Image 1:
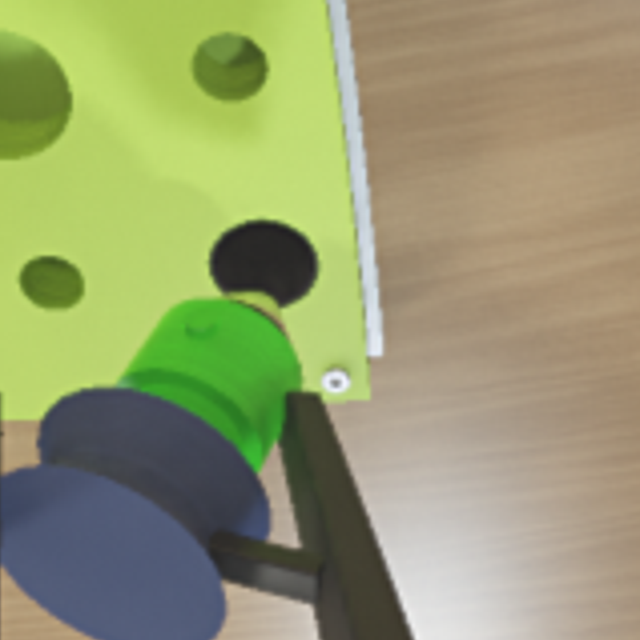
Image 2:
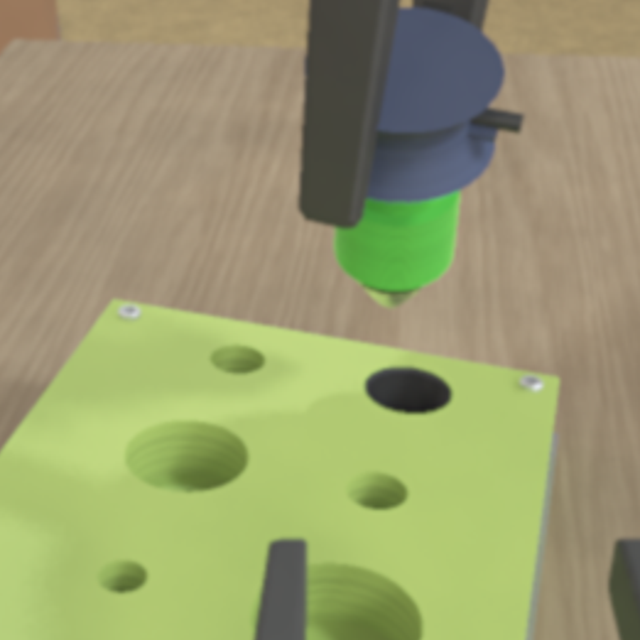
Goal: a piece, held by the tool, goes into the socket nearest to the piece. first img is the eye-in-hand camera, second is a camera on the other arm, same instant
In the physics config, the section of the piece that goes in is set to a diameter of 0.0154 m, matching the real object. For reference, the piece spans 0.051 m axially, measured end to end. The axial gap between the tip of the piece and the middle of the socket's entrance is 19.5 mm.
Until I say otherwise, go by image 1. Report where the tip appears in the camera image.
(259, 309)
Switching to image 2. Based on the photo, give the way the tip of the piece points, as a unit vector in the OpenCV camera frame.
[-0.01, 0.57, 0.82]
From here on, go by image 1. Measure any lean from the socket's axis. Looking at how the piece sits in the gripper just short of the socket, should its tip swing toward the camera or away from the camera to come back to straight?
Its tip should swing 3.1° away from the camera.
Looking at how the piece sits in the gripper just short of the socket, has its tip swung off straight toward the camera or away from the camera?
Its tip has swung 3.1° toward the camera.
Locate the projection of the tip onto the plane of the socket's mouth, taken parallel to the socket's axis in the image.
(265, 235)
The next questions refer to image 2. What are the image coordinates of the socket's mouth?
(408, 389)
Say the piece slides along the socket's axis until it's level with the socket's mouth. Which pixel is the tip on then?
(380, 382)
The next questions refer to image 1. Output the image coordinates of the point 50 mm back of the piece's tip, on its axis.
(105, 558)
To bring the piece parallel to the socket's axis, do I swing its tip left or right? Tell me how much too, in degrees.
Left, 17.8 degrees
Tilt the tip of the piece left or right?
Left
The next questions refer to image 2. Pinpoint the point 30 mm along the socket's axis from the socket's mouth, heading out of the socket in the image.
(426, 252)
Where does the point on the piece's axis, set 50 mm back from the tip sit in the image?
(403, 73)
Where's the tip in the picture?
(391, 295)
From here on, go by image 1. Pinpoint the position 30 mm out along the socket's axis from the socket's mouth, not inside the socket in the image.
(254, 387)
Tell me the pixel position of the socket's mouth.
(263, 265)
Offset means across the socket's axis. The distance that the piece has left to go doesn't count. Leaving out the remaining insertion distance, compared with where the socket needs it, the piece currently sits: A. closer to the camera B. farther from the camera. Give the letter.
A
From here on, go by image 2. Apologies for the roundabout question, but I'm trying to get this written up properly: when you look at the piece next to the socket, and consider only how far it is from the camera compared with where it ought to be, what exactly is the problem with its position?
It's too far from the camera
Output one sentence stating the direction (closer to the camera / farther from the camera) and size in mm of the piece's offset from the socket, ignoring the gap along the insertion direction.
The piece is 1.6 mm farther from the camera.
